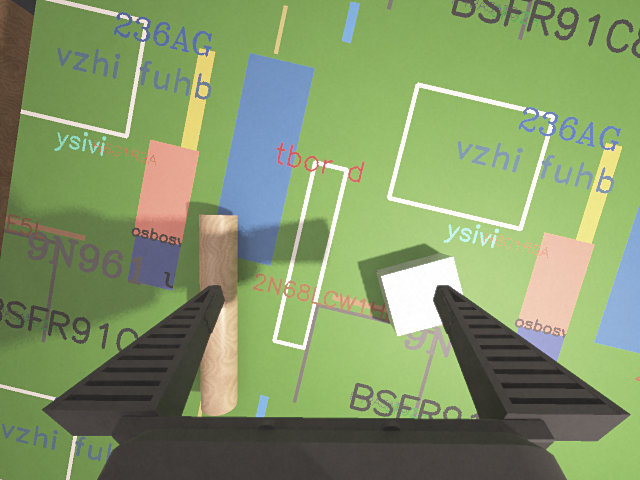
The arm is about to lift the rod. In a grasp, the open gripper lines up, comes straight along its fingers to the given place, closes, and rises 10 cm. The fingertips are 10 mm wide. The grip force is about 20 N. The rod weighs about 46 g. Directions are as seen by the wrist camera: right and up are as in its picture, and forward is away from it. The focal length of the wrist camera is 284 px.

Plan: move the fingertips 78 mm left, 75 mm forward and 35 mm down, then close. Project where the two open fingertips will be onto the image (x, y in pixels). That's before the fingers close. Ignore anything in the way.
(154, 320) and (289, 321)

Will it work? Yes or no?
Yes
